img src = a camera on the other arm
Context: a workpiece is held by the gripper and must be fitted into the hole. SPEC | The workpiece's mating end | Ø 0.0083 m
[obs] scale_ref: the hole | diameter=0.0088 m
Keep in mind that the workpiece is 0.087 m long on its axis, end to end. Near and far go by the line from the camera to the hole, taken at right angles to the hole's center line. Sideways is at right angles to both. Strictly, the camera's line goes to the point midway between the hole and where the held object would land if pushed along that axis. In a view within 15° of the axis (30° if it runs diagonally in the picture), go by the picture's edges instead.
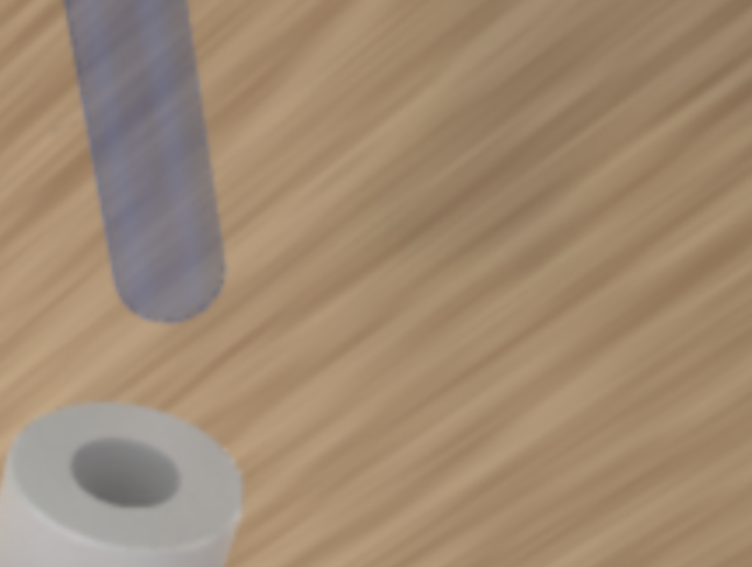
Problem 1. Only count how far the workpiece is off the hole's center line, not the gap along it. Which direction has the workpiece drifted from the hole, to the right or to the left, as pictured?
It has drifted to the right.
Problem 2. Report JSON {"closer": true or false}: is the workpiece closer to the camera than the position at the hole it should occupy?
{"closer": false}
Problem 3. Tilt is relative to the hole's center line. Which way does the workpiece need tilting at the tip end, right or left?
Left
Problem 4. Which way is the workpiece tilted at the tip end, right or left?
Right
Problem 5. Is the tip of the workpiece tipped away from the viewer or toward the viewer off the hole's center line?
toward
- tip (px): (175, 315)
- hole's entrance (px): (125, 472)
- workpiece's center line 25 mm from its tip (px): (128, 25)
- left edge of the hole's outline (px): (71, 459)
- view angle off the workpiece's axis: 62°
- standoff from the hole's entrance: 13.1 mm
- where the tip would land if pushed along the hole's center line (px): (143, 435)
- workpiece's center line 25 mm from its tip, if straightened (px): (251, 39)
